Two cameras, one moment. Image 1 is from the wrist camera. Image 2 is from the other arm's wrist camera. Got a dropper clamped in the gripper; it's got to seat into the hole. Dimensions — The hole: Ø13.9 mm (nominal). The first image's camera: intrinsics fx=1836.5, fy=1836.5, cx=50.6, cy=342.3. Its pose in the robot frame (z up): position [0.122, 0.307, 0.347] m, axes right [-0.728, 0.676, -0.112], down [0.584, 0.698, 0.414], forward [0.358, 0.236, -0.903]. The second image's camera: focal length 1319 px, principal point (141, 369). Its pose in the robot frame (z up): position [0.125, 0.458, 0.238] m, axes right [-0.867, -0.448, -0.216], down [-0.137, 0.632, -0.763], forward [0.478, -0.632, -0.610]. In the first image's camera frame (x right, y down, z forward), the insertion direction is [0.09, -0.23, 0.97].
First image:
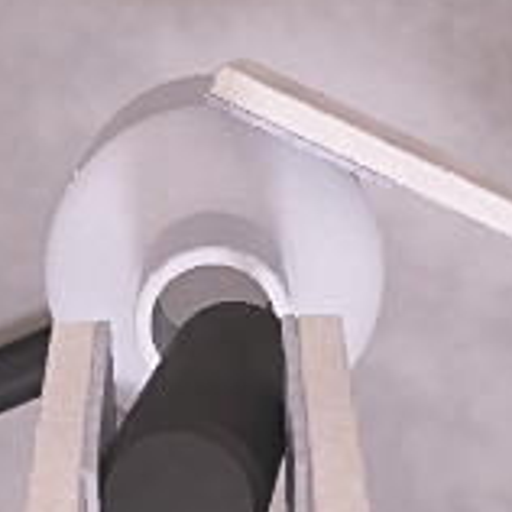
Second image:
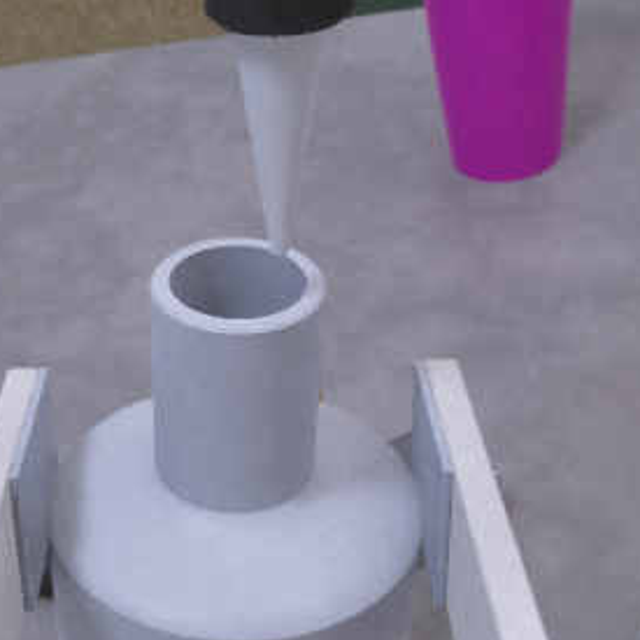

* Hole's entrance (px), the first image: (212, 325)
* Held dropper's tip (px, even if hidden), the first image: (257, 317)
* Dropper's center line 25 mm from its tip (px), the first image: (233, 372)
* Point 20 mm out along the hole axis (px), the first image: (212, 370)
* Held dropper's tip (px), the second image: (280, 251)
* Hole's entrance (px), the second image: (237, 280)
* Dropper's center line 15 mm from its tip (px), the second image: (279, 100)
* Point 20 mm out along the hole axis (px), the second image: (241, 95)
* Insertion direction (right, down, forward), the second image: [0.03, 0.81, 0.59]
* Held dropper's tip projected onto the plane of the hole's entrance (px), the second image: (278, 299)
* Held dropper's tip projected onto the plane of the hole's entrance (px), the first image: (256, 306)
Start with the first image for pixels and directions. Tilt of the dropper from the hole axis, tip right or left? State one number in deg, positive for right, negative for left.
6
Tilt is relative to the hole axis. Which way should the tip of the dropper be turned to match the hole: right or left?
Left
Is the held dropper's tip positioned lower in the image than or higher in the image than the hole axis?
Higher
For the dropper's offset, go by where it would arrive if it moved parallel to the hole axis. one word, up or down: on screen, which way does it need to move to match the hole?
down
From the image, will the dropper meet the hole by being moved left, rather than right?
Yes
